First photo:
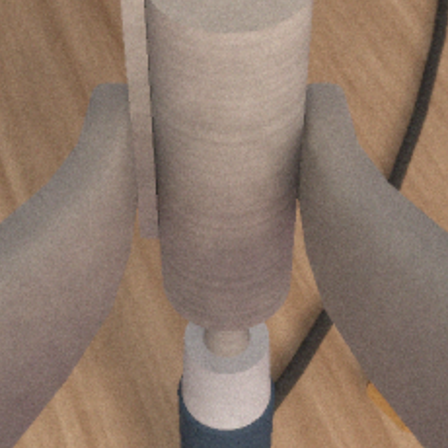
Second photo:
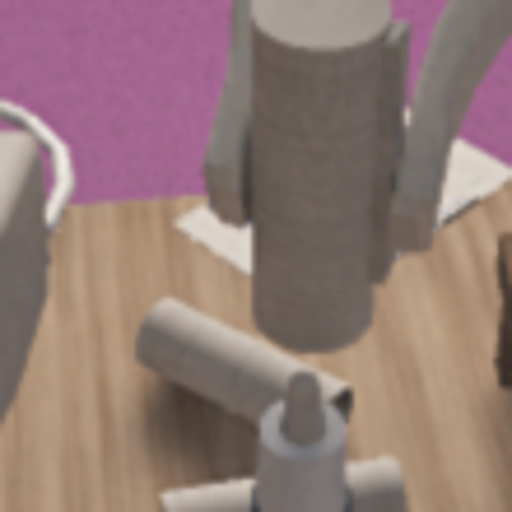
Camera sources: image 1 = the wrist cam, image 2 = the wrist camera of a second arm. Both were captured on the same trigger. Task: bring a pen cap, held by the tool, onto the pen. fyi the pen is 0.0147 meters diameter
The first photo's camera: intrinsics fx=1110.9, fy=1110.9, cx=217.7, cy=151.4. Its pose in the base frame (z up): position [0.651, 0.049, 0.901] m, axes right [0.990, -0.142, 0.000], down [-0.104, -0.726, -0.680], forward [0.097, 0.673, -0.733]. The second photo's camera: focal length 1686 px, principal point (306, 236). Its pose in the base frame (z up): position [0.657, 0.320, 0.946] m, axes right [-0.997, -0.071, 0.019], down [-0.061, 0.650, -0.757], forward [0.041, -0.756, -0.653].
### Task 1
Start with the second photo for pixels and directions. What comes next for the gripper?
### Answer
Shift the pen cap 0.9 mm left and 3.8 mm towards the camera. Then push it straight on.
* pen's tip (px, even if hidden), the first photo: (227, 298)
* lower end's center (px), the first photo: (226, 278)
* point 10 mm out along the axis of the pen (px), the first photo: (227, 257)
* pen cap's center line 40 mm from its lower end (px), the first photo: (228, 68)
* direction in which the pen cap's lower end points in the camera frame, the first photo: [0.00, 0.68, 0.73]
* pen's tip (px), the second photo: (304, 380)
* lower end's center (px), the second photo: (312, 313)
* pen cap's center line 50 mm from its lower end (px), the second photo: (320, 28)
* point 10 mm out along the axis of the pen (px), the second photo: (305, 332)
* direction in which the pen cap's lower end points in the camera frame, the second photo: [-0.02, 0.76, 0.65]
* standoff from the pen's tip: 10.4 mm
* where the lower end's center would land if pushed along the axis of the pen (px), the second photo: (311, 362)
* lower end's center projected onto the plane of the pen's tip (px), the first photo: (226, 320)
